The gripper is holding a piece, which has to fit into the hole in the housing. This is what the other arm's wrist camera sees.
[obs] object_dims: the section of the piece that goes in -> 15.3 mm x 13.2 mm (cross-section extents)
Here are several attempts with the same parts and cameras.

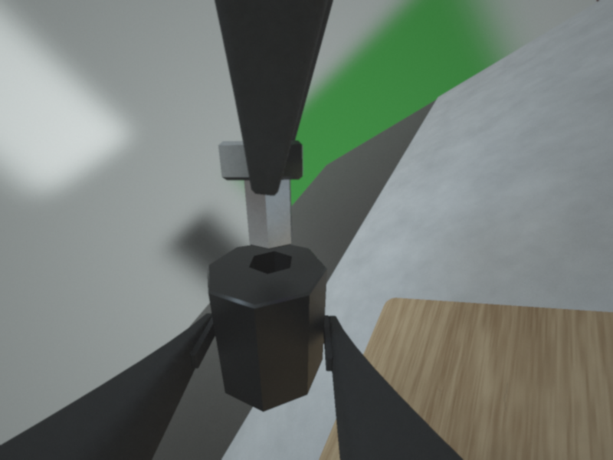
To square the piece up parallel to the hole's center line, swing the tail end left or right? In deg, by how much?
right, 1°

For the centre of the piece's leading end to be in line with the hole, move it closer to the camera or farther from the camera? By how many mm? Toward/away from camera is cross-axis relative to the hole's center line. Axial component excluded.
farther, 7 mm

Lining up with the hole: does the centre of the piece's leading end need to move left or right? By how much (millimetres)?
left, 1 mm
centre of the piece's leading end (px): x=271, y=241
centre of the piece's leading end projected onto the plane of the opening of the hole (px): x=273, y=270
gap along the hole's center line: 11 mm

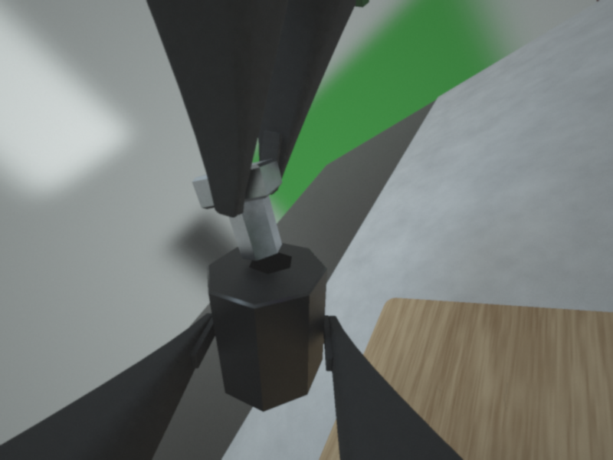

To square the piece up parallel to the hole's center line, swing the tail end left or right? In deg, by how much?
right, 12°

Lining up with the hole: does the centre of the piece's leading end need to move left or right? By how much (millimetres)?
right, 3 mm
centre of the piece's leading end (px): x=262, y=252
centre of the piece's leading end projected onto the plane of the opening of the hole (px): x=263, y=261
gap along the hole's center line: 4 mm

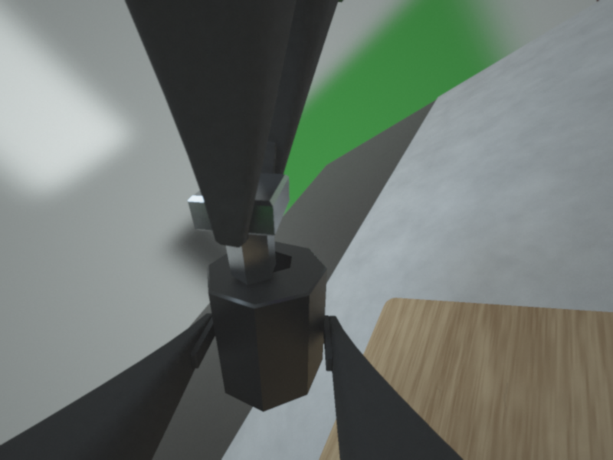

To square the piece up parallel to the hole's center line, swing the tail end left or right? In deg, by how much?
right, 2°

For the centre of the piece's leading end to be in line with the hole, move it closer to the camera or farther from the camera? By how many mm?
farther, 7 mm

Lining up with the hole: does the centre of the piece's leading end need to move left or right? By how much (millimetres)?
right, 6 mm
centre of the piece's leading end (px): x=254, y=270
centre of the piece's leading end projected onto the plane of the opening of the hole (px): x=254, y=273
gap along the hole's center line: 1 mm

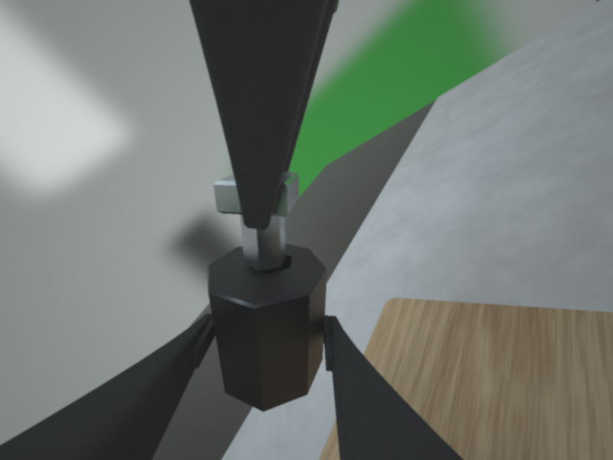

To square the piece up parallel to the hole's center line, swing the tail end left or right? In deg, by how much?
0°

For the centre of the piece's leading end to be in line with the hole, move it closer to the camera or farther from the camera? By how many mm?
farther, 1 mm

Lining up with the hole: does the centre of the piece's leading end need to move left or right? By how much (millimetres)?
right, 2 mm
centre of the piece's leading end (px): x=265, y=261
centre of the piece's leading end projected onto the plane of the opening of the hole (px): x=265, y=263
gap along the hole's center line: 1 mm
